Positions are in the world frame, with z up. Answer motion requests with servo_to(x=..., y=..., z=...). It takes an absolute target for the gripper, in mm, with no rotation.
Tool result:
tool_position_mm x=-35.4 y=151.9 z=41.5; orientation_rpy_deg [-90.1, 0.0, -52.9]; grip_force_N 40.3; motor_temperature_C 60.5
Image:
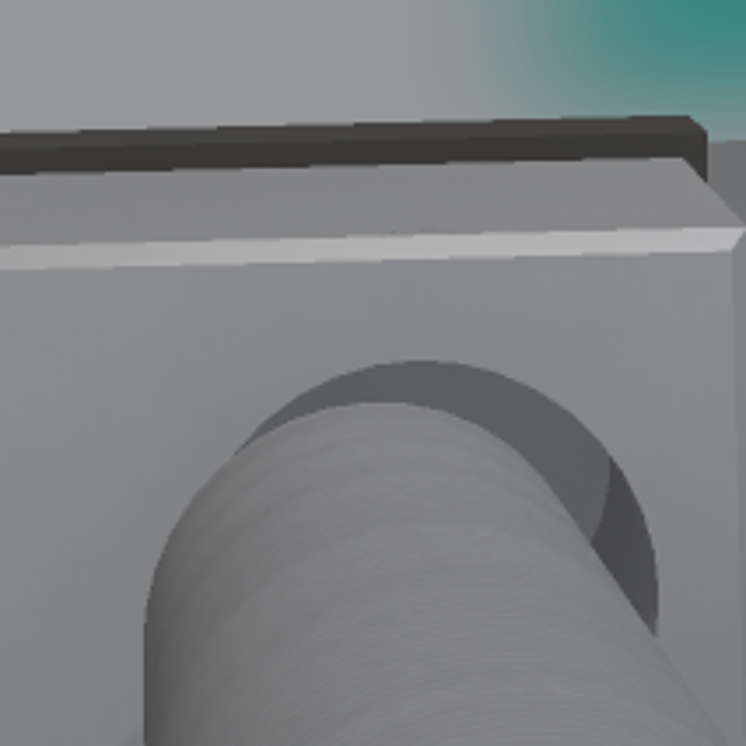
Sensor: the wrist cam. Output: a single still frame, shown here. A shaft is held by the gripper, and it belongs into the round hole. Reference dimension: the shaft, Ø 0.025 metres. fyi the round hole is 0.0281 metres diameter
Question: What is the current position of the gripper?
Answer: x=-35.4 y=151.9 z=41.5
